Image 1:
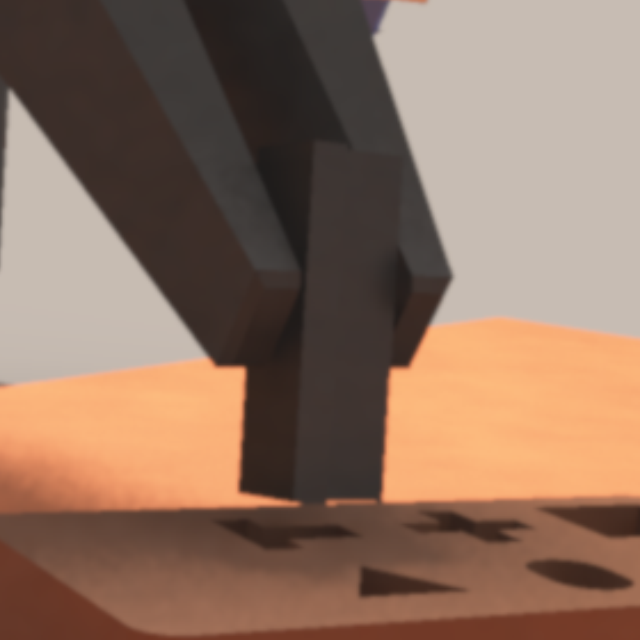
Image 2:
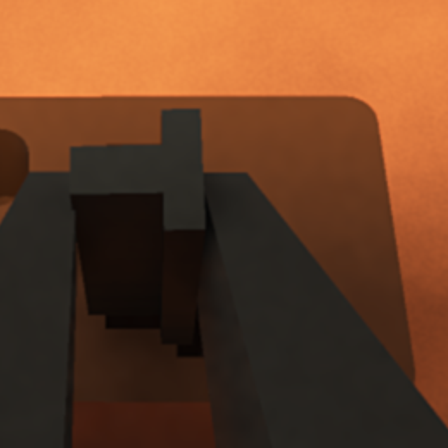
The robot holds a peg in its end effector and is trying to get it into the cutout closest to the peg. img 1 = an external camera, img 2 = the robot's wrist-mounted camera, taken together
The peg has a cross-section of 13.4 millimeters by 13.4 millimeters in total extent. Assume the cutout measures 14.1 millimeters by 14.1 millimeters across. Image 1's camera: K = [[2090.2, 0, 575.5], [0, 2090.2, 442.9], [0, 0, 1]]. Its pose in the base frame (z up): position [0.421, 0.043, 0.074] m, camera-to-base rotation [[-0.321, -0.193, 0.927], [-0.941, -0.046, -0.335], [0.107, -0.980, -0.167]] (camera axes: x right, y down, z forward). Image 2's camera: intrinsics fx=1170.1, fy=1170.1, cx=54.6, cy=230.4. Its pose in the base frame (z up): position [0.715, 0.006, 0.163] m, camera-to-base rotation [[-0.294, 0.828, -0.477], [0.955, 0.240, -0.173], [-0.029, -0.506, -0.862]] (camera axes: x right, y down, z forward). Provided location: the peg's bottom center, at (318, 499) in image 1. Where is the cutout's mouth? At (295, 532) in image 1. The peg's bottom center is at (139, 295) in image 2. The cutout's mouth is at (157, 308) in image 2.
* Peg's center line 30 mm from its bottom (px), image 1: (334, 230)
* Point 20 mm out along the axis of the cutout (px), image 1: (310, 355)
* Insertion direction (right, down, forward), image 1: [-0.11, 0.98, 0.17]
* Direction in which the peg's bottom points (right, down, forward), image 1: [-0.06, 1.00, 0.03]
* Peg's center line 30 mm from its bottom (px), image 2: (137, 204)
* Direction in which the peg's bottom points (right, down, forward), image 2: [0.07, 0.38, 0.92]
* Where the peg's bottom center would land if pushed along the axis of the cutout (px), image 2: (138, 308)
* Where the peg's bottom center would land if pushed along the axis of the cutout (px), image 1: (315, 532)

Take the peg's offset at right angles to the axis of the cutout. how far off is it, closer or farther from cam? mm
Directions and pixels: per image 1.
farther, 1.2 mm

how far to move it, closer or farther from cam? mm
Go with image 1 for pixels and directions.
closer, 1.2 mm

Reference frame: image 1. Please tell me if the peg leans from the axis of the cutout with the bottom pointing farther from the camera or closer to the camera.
Closer

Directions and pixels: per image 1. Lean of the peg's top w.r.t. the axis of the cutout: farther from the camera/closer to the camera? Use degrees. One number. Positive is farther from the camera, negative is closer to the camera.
8

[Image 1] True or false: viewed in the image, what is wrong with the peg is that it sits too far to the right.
True
